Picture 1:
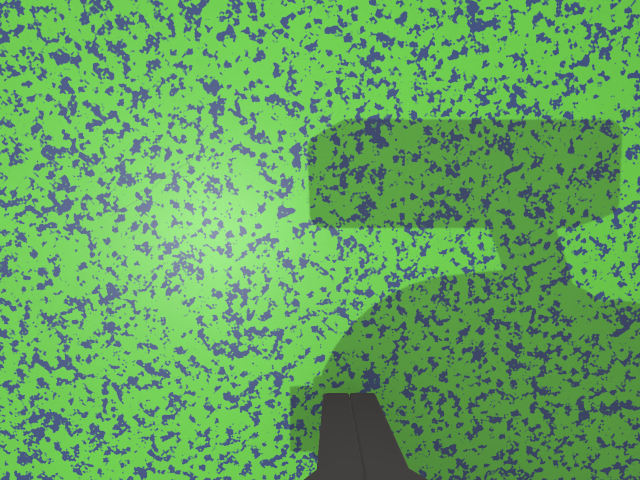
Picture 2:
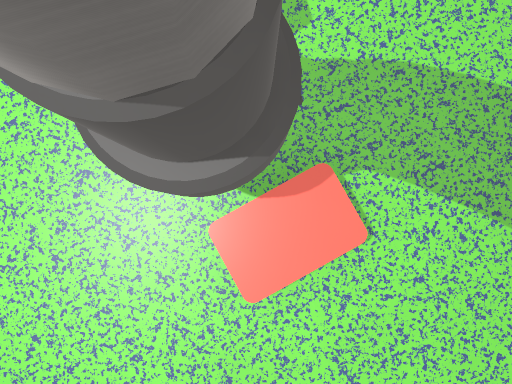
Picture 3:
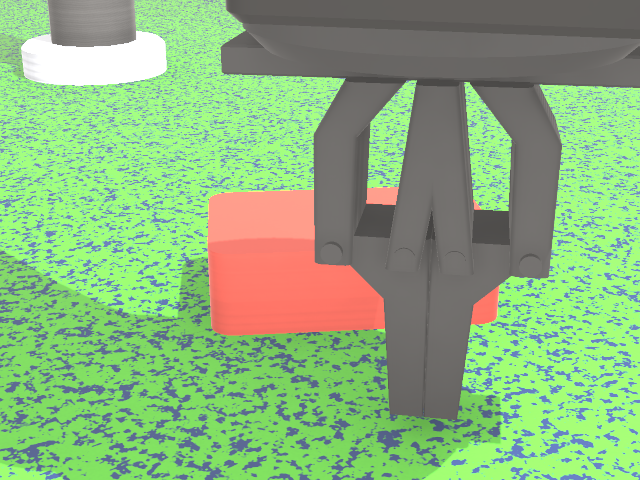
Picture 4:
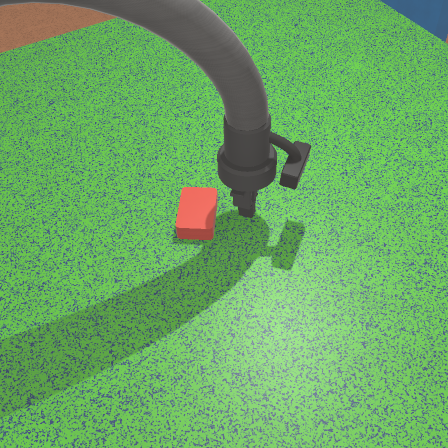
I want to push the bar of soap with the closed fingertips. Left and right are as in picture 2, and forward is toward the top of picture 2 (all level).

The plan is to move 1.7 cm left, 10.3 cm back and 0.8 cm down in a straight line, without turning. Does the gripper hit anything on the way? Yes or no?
Yes
